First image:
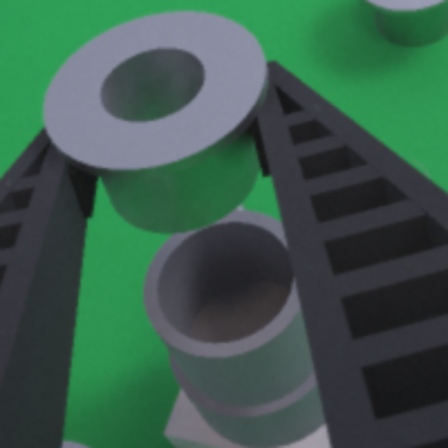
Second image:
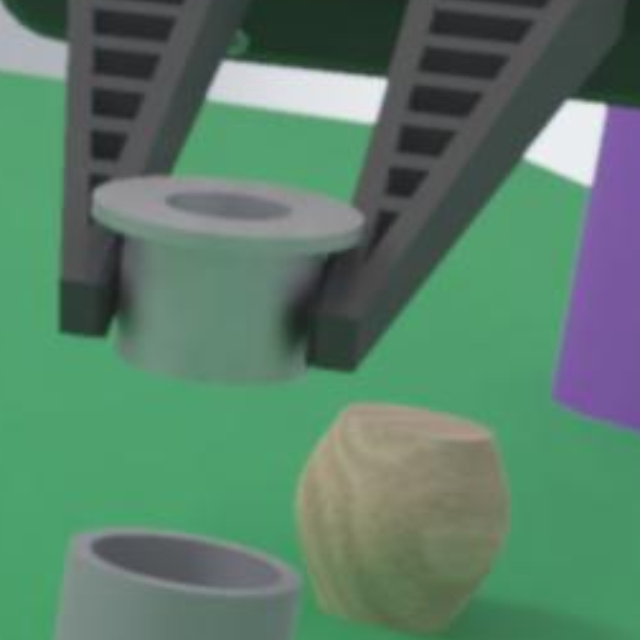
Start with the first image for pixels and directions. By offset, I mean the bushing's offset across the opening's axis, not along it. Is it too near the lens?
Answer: No

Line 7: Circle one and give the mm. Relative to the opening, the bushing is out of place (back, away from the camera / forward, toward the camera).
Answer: Back, away from the camera, 4.4 mm

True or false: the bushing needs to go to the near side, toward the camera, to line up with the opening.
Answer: True

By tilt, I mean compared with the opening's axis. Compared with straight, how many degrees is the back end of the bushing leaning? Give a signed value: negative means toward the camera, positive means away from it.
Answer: +5°

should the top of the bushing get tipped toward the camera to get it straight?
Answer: yes

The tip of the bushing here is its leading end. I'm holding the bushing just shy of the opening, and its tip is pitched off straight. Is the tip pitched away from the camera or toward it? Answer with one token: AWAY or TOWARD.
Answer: TOWARD

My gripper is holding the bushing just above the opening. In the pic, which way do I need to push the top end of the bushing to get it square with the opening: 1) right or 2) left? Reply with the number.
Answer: 2

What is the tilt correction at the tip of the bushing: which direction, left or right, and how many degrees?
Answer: Right, 4°
